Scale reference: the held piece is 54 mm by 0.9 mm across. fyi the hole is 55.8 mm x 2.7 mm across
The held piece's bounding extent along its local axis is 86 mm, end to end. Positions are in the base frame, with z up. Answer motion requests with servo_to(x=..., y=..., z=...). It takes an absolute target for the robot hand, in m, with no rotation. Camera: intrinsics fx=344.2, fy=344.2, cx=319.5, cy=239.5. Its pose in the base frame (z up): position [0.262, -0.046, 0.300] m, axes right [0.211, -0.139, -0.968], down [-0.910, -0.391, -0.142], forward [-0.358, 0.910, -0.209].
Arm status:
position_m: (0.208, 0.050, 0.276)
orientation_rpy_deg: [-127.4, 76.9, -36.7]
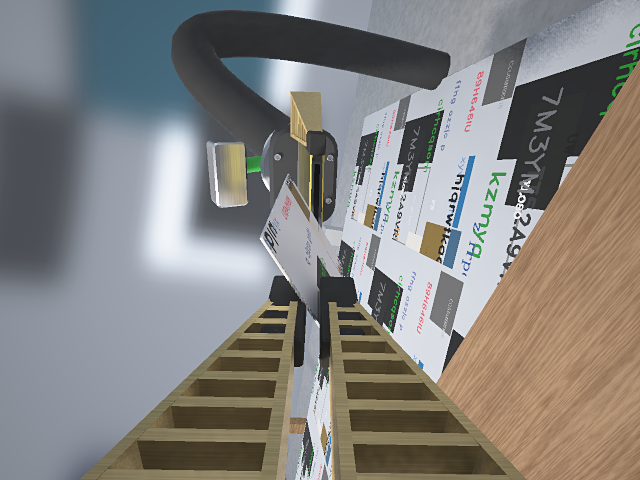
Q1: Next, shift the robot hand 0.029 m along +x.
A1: servo_to(x=0.237, y=0.050, z=0.276)

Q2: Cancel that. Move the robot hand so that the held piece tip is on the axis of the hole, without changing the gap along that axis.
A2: servo_to(x=0.208, y=0.050, z=0.276)
